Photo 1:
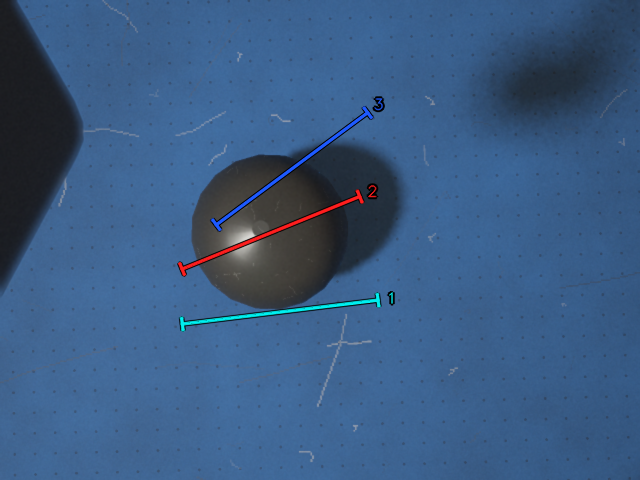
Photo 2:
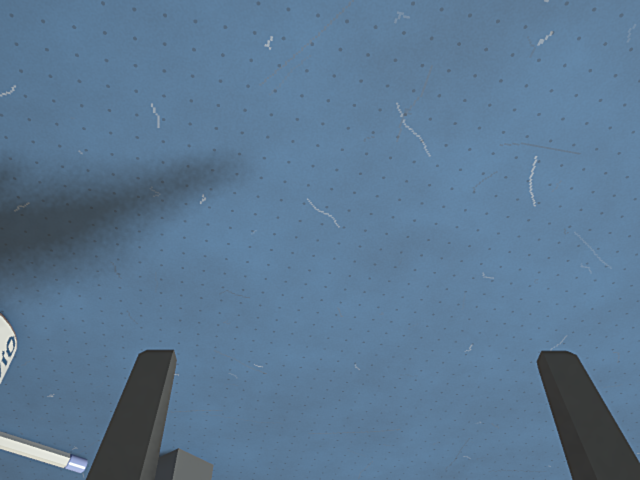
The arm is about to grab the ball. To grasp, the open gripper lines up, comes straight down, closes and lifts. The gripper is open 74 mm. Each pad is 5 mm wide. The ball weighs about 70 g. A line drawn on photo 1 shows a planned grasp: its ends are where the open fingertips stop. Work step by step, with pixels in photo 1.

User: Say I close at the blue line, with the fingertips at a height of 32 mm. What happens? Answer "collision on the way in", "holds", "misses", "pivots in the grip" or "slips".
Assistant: Open fingertips: (216, 224) and (367, 112)
Way in: a finger hits the ball at (205, 226).
Answer: collision on the way in
